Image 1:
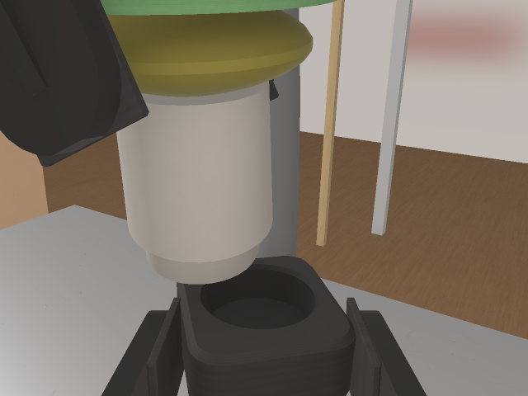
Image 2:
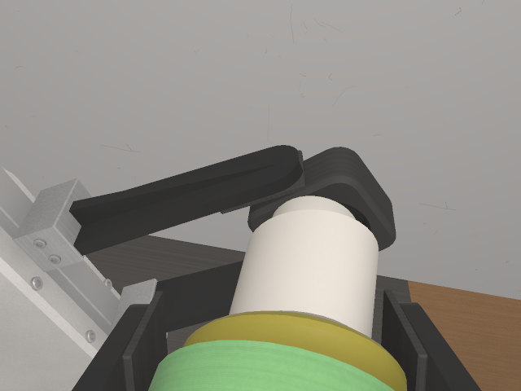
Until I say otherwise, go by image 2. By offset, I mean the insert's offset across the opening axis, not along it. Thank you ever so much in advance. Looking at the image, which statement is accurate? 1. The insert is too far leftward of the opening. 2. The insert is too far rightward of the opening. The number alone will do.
1
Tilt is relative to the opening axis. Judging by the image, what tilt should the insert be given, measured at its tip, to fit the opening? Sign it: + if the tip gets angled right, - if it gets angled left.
-6.1°
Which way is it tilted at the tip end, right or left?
right
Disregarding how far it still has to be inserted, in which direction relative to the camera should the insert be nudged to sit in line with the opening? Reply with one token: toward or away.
away
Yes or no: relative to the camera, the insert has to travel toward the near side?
No
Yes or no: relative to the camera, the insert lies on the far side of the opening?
No
